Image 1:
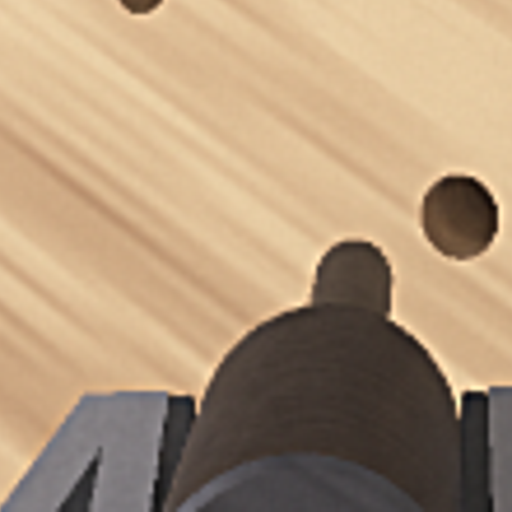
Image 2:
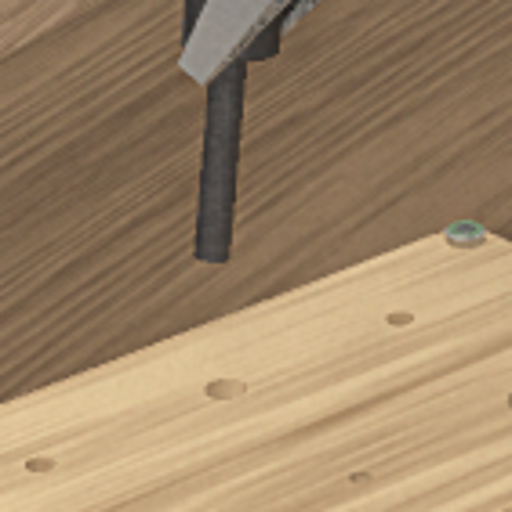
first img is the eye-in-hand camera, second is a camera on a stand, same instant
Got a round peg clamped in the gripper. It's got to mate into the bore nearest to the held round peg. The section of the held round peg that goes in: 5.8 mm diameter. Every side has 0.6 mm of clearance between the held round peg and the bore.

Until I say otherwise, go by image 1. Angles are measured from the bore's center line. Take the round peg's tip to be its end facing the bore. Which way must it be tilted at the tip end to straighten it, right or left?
right
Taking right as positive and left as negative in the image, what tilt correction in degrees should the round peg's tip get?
13°
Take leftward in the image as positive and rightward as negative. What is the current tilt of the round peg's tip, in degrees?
13°
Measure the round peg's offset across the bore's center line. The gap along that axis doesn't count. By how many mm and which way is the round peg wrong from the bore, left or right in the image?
3 mm left
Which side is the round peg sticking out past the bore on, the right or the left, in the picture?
left
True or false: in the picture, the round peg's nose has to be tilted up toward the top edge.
False
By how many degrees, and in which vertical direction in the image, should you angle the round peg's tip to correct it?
3° down
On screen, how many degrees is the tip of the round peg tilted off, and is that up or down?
3°, up
